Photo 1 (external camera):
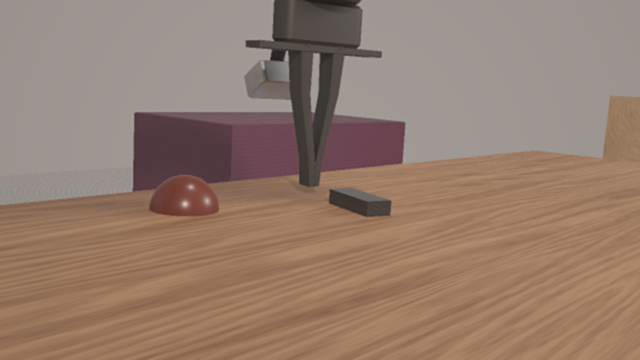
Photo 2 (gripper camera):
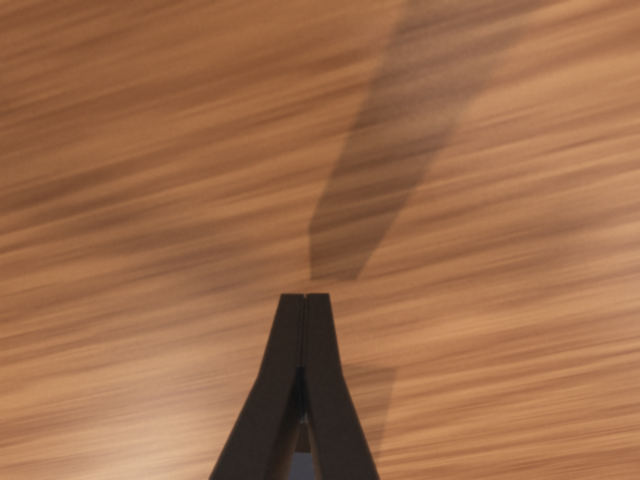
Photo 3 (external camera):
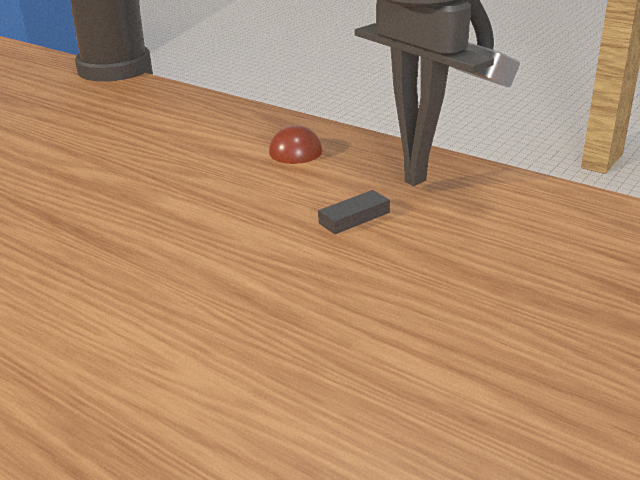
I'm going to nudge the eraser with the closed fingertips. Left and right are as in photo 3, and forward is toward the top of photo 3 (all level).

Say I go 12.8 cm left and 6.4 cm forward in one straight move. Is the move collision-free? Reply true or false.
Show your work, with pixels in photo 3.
Path of the gripper's tip: (415, 181) to (270, 153)
Height above the table: 0.8 cm to 0.8 cm
After 11.2 cm, a finger hits the dome at (303, 154).
Answer: false
